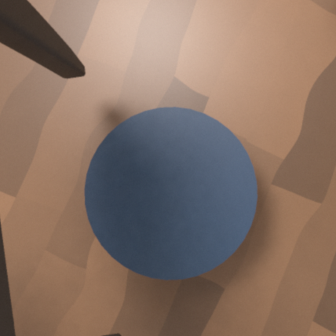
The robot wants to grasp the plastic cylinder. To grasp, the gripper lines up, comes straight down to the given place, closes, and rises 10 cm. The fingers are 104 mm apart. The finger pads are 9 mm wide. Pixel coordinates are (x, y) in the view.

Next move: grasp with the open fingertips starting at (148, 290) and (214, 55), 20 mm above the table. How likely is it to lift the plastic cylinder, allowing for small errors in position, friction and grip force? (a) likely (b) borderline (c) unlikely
a
